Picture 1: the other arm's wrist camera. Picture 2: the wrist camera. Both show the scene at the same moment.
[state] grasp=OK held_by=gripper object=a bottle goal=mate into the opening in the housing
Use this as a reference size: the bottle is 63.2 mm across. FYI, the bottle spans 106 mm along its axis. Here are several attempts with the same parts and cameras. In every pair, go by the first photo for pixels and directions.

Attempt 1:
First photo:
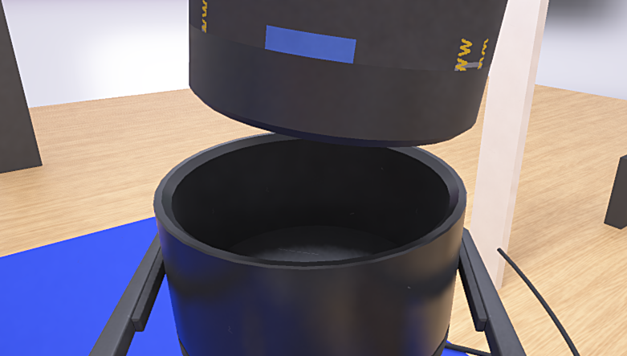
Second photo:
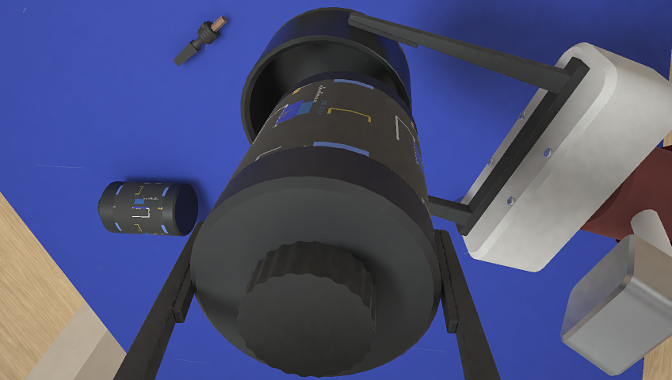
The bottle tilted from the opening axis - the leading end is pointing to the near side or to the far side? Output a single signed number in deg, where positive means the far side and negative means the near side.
-1.7
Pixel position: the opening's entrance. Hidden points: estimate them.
(311, 179)

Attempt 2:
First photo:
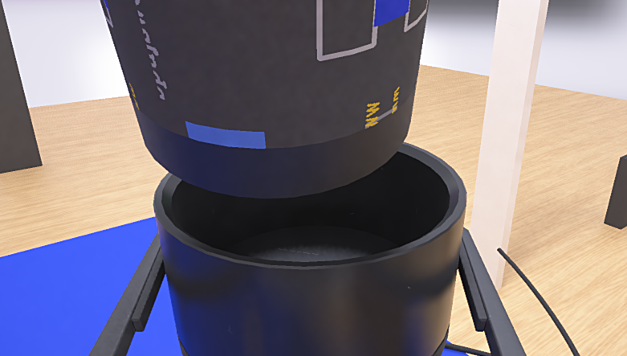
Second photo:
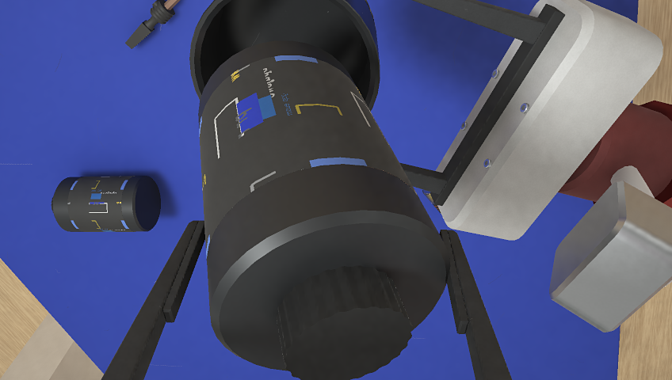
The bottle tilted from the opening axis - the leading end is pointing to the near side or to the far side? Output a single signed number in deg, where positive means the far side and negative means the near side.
16.5
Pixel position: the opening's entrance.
(311, 179)

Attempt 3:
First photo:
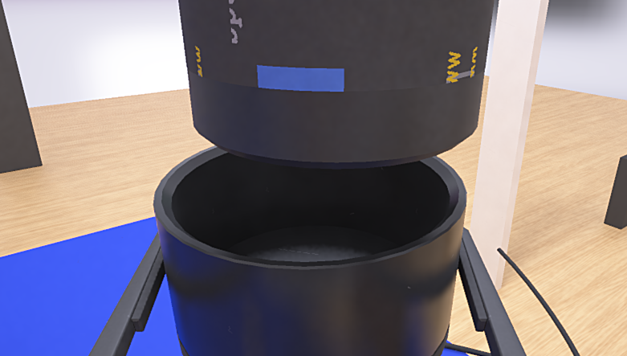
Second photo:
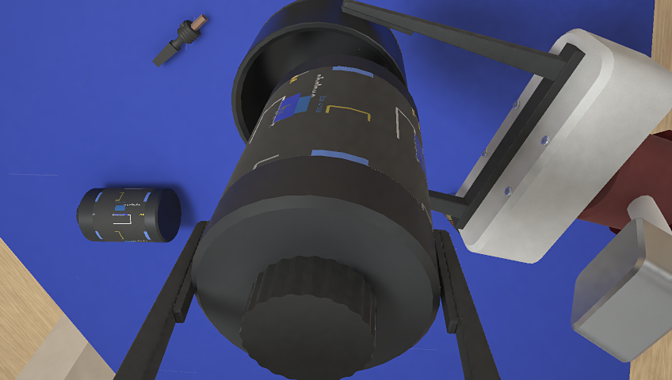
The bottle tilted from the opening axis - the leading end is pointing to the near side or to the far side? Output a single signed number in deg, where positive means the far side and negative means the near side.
-2.0
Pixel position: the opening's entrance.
(311, 179)

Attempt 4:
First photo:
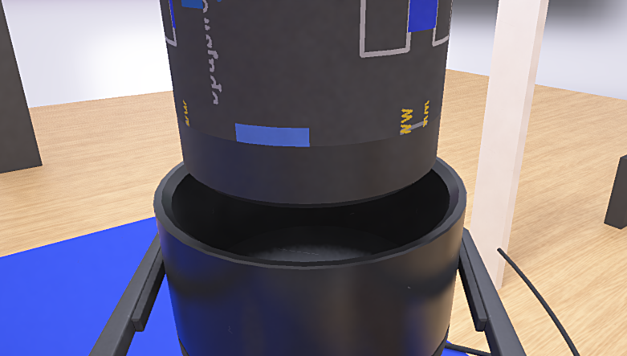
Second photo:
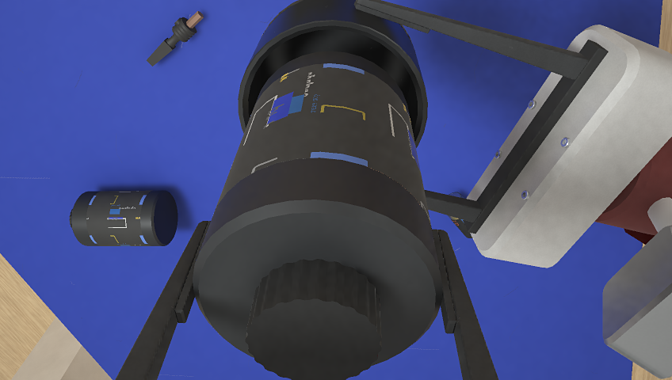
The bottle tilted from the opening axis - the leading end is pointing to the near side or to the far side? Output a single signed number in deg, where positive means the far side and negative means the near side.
0.0
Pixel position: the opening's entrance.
(311, 179)

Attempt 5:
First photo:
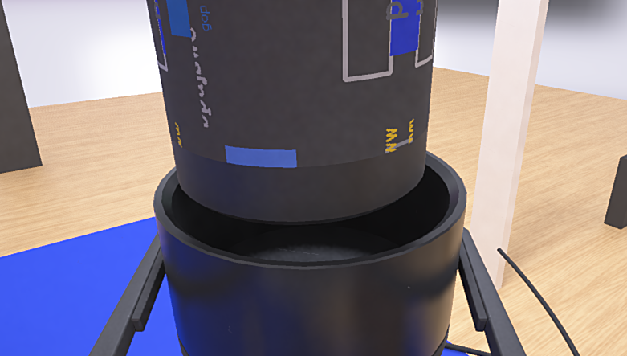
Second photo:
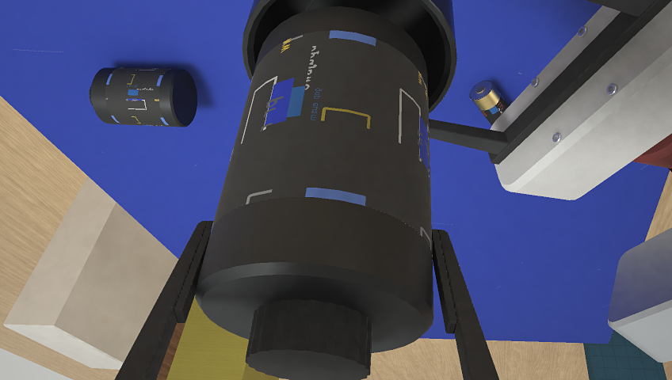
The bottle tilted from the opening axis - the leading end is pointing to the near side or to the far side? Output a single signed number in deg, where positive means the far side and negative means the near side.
0.3
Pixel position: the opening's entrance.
(311, 179)

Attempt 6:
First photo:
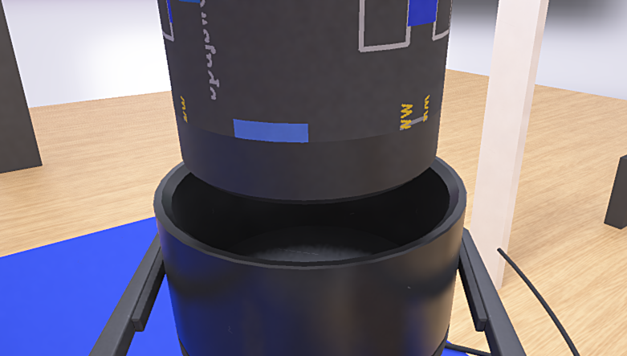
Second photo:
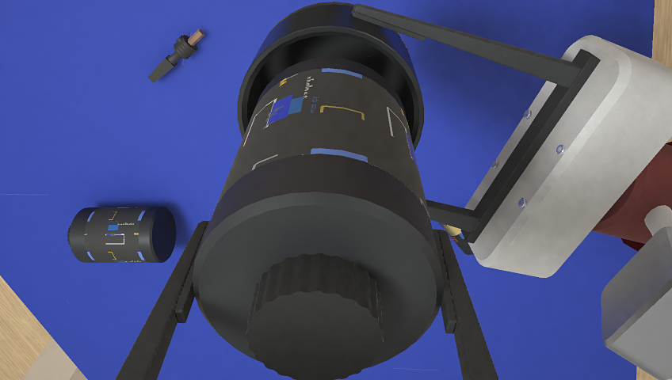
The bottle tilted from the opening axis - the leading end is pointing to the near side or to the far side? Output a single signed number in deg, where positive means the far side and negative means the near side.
0.6
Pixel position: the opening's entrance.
(311, 179)
